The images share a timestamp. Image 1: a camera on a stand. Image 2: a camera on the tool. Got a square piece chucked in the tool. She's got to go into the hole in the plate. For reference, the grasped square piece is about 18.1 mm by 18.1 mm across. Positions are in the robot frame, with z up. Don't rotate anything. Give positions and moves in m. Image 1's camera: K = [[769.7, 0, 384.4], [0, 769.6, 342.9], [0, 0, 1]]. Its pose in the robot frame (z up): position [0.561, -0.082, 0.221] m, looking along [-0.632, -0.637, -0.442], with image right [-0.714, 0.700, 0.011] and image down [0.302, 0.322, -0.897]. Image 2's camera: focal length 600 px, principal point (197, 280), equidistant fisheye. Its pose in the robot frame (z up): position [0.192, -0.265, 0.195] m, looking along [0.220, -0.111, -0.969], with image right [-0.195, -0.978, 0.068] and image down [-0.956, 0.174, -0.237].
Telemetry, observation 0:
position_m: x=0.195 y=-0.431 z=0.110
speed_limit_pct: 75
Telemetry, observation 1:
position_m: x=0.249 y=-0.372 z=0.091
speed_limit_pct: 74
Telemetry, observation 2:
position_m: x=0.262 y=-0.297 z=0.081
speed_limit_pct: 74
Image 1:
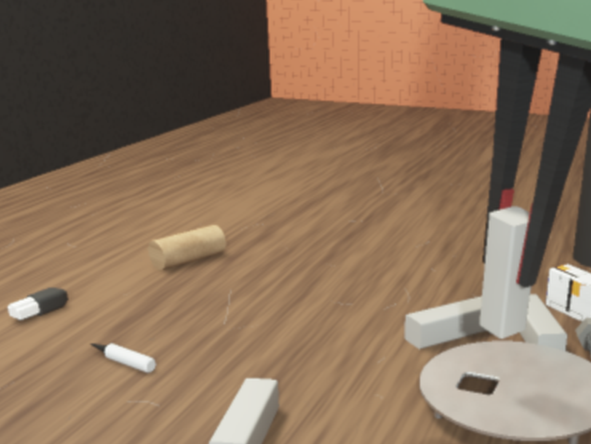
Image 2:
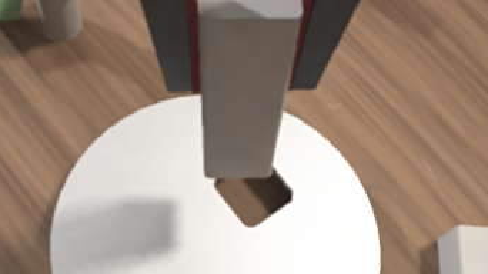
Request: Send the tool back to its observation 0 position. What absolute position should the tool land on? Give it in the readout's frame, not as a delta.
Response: x=0.195 y=-0.431 z=0.110

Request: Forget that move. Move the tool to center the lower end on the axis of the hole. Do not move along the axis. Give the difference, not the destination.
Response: x=0.002 y=-0.012 z=0.000
